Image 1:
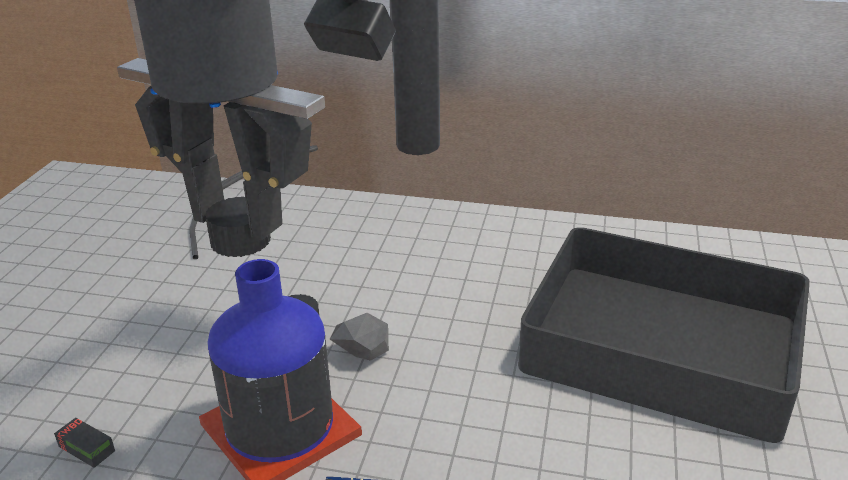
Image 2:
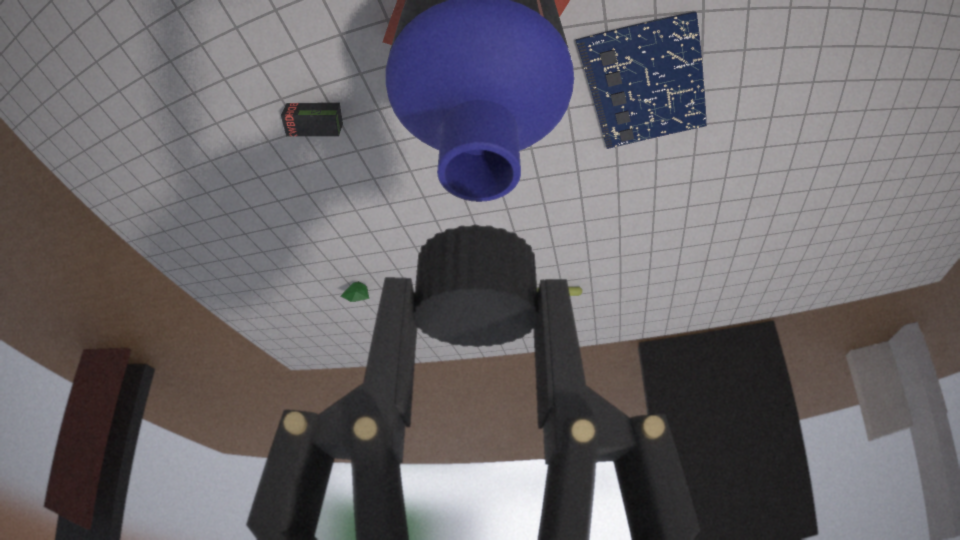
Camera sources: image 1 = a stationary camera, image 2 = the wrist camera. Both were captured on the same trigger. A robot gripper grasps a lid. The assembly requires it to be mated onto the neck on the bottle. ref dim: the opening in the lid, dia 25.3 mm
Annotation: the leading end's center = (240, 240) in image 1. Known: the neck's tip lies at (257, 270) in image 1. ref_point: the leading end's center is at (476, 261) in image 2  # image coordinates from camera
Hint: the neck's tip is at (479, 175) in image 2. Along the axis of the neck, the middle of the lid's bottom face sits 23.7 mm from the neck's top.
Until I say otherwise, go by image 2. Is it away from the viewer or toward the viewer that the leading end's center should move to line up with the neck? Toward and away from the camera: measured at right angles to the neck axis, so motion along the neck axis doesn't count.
toward

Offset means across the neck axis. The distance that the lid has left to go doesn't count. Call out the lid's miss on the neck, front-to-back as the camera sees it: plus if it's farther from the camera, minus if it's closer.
+8.3 mm

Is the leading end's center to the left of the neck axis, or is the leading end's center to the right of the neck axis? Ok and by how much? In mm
left, 0.5 mm
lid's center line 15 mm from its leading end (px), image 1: (236, 215)
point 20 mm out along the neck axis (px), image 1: (252, 239)
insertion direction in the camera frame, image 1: [0.01, 0.84, 0.53]
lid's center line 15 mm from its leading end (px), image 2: (476, 311)
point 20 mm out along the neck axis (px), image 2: (478, 230)
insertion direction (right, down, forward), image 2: [0.01, -0.82, 0.57]
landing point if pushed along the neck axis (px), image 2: (477, 194)
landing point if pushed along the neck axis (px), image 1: (246, 278)
